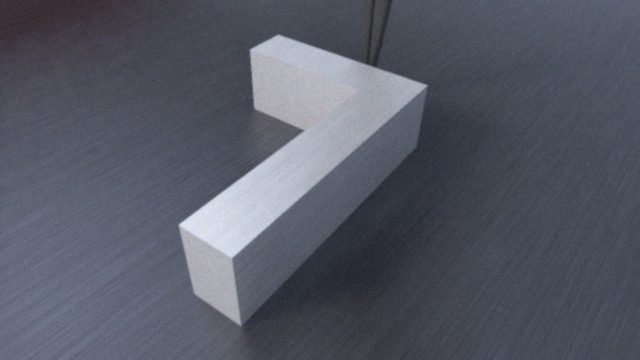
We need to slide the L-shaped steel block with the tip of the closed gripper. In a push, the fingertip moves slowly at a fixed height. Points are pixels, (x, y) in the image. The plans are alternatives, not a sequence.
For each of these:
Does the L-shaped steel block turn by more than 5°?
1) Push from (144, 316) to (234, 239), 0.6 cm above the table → No.
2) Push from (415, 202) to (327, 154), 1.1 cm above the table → No.
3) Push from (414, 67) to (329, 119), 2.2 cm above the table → No.
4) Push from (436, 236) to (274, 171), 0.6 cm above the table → Yes.
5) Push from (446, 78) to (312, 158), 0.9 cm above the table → No.
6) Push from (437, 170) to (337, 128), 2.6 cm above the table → No.
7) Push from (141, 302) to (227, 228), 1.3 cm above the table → No.
